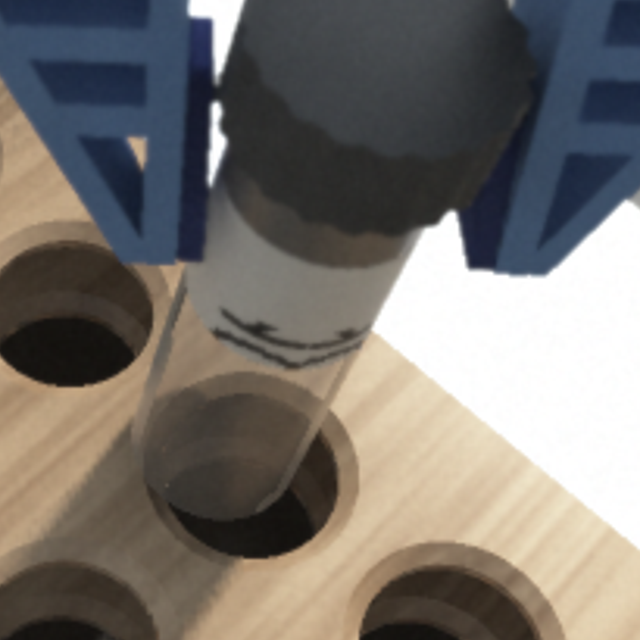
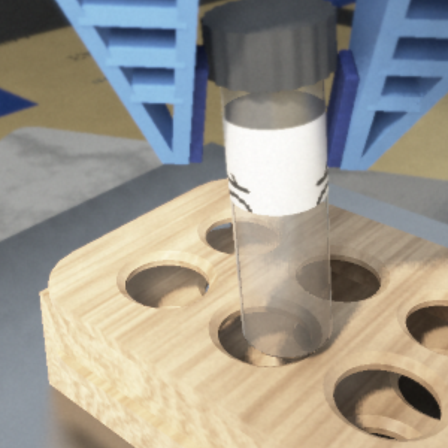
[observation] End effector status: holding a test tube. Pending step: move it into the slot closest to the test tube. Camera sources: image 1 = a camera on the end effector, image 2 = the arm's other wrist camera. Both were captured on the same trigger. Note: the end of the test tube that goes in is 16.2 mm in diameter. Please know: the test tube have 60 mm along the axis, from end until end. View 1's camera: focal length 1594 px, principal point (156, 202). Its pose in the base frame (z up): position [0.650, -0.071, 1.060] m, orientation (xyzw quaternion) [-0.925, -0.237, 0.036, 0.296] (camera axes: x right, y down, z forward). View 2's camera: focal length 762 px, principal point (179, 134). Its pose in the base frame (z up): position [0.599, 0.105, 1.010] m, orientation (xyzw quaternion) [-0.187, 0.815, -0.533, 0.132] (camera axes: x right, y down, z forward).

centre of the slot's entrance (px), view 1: (251, 467)
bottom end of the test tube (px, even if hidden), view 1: (212, 445)
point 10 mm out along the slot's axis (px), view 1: (265, 420)
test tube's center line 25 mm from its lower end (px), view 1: (271, 310)
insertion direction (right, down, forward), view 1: [-0.07, 0.56, 0.82]
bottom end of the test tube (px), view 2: (287, 330)
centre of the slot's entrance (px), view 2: (265, 328)
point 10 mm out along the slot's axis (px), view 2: (266, 283)
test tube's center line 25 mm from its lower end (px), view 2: (279, 212)
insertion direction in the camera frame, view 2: [0.02, 0.92, 0.40]
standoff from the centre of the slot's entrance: 1 mm
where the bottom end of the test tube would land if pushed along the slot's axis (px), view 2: (286, 334)
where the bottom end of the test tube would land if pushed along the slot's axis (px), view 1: (212, 449)

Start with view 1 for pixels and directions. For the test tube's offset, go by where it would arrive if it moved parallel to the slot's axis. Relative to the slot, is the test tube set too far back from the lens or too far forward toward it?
Too far back from the lens, 1 mm.

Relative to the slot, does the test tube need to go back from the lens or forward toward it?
Forward toward the lens, 1 mm.

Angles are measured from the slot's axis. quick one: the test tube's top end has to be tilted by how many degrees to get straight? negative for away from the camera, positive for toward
+2.5°

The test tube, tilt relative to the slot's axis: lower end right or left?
left

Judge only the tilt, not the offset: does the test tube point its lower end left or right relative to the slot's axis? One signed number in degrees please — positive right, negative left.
-4.8

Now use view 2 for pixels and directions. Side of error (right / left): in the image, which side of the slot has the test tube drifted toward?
Right

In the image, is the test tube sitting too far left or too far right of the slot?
Right
